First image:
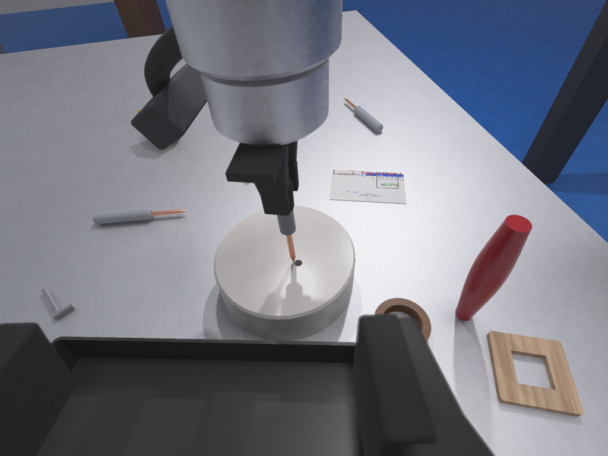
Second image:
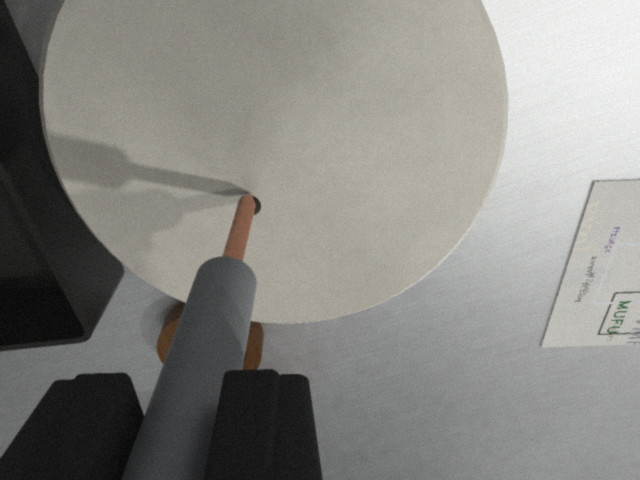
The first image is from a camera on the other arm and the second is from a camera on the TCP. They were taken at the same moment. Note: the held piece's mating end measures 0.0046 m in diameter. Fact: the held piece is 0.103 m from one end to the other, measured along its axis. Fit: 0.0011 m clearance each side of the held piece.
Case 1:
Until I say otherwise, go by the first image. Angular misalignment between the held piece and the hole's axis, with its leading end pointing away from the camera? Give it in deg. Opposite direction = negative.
0

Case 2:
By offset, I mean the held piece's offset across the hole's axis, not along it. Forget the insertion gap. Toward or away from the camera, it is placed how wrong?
Too far away from the camera

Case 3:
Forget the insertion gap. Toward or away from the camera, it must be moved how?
Toward the camera

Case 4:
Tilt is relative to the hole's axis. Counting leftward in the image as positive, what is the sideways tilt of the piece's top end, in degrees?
2°

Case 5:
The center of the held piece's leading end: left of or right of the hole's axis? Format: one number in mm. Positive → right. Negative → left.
-4

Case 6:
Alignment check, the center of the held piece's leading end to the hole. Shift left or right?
Right
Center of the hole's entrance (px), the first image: [298, 262]
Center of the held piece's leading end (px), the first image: [293, 261]
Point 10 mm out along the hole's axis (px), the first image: [297, 255]
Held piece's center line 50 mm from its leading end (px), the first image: [286, 220]
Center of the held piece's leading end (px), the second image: [249, 193]
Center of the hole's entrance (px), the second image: [249, 205]
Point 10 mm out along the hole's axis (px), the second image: [244, 224]
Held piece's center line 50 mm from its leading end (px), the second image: [218, 310]
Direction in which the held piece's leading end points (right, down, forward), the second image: [-0.01, -0.52, 0.85]
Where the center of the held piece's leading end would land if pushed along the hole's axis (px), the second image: [249, 193]
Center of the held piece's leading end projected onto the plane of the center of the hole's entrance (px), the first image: [293, 261]

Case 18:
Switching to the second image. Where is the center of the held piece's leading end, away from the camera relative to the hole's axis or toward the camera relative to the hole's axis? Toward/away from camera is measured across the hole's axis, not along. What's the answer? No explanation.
Toward

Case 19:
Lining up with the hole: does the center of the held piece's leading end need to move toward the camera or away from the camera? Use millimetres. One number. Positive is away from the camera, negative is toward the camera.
4
